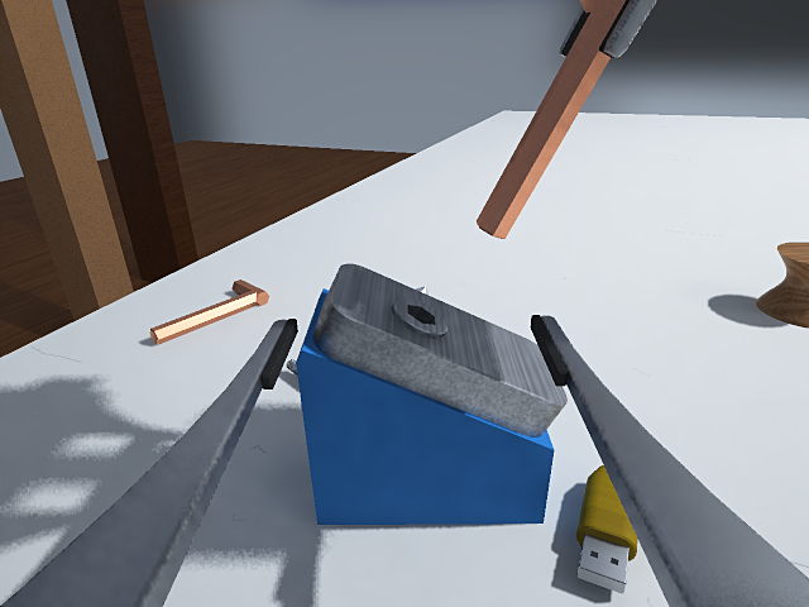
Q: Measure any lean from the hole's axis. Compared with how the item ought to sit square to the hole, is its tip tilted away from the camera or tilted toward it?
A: Toward it
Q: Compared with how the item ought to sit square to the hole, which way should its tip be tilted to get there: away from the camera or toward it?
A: Away from the camera
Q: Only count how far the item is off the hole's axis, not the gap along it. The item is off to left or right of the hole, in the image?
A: Right
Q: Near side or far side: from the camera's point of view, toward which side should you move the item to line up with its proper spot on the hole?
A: Near side
